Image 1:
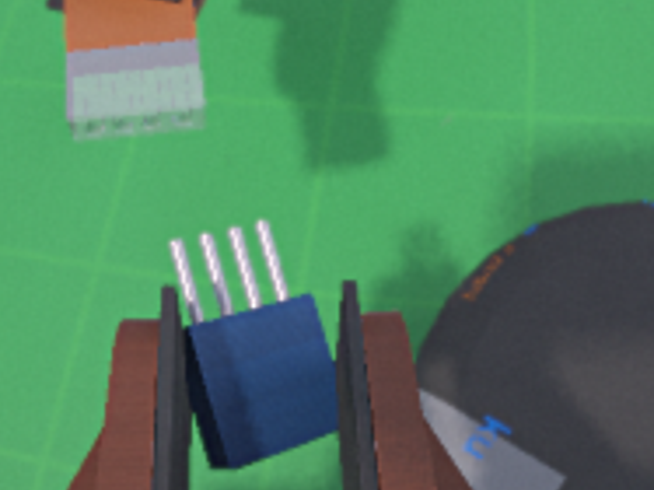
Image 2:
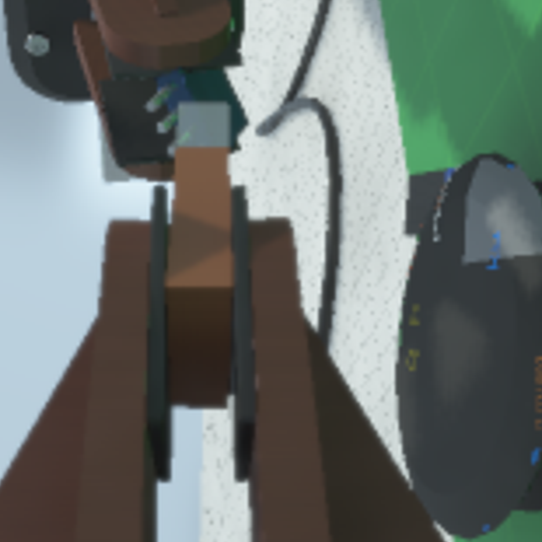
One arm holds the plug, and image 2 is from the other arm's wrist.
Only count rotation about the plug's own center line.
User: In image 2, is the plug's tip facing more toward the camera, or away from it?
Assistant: toward
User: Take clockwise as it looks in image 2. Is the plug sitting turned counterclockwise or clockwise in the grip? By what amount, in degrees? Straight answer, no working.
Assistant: counterclockwise, 32 degrees
